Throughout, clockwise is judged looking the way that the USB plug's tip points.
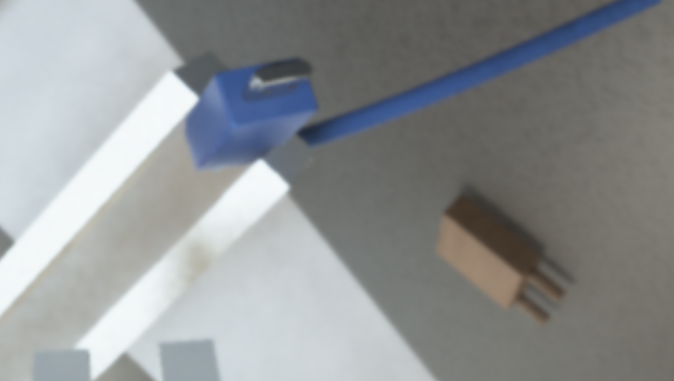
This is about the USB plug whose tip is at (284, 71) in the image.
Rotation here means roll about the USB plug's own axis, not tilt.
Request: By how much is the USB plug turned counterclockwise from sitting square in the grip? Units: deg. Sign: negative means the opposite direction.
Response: 30.6
